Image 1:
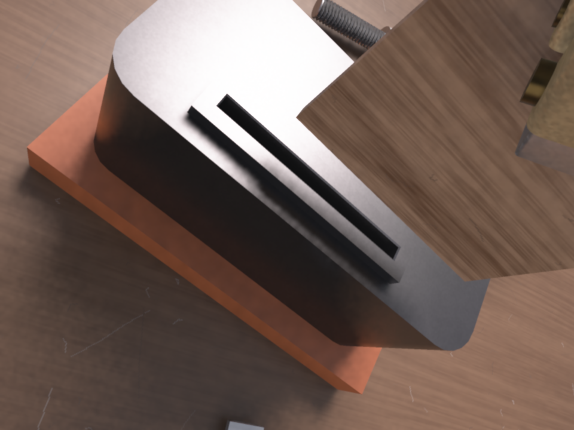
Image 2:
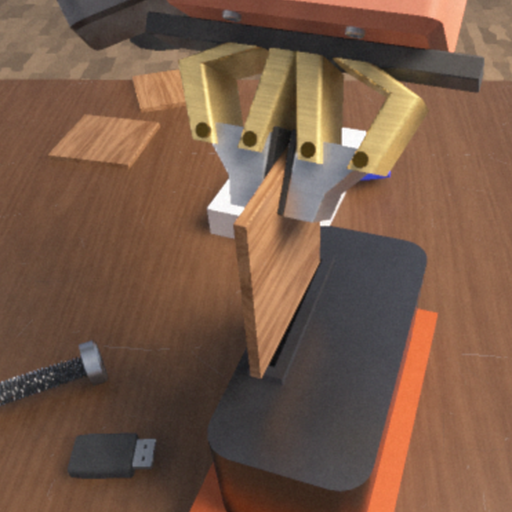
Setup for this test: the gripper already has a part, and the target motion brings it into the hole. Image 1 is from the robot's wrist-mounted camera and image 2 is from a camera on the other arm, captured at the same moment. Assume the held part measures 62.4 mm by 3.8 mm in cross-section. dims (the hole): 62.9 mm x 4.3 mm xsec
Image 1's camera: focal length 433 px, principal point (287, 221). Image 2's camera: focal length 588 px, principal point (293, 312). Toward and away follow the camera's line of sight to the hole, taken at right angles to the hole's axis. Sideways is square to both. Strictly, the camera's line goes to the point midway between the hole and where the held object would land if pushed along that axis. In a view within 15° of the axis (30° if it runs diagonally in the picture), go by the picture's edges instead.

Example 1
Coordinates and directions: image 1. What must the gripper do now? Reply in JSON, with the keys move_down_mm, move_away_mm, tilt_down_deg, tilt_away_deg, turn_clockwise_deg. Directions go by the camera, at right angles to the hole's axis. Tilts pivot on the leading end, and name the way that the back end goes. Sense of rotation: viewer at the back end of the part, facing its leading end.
{"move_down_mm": -12.2, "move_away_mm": -9.3, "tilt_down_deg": 0, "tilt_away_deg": 0, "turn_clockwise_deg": -2}
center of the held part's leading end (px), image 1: (388, 199)
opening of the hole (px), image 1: (315, 181)
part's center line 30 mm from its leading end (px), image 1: (491, 158)
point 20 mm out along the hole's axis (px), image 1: (362, 155)
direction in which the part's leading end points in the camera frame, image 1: [-0.47, 0.22, 0.86]
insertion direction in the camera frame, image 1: [-0.47, 0.22, 0.86]
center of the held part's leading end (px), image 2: (288, 314)
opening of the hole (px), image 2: (295, 306)
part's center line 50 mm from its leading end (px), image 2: (284, 207)
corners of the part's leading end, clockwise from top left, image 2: (310, 260), (319, 262), (261, 379), (250, 376)
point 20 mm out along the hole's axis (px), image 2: (294, 271)
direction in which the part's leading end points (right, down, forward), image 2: [0.02, 0.68, 0.74]
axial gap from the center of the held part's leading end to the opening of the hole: 11.9 mm
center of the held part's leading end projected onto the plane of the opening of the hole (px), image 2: (288, 335)
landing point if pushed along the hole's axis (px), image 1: (359, 211)
